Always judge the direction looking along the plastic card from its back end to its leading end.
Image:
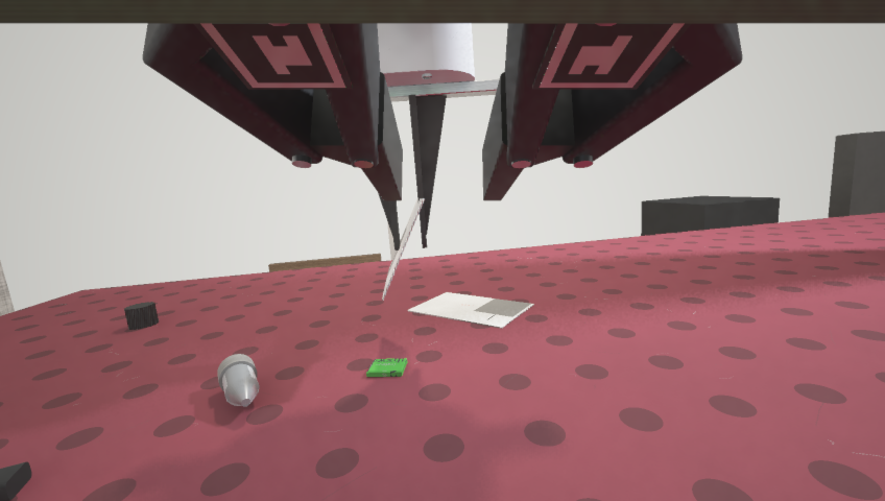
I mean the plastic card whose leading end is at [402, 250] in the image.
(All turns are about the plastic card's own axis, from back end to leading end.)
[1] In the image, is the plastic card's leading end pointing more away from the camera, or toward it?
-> toward

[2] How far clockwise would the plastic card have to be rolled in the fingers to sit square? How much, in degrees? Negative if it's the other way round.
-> 27

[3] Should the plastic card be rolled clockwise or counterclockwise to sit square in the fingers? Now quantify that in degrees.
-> clockwise, 27°
